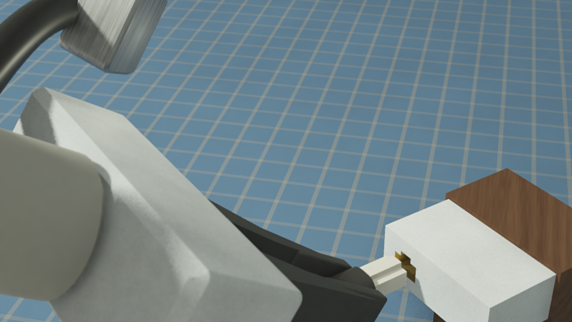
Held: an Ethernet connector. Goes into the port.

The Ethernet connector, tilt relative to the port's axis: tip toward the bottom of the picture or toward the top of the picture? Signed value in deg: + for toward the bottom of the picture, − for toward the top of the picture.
-0.2
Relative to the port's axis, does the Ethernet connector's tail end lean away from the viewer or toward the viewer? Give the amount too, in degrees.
0.0°
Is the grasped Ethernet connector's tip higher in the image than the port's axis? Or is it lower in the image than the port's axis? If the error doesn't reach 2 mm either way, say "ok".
ok
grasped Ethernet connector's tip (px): (396, 270)
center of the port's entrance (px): (404, 267)
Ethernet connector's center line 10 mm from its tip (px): (375, 279)
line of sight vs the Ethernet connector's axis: 59.2°
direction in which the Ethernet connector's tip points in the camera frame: [0.84, -0.30, 0.45]
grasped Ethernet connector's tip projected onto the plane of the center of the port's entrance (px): (405, 266)
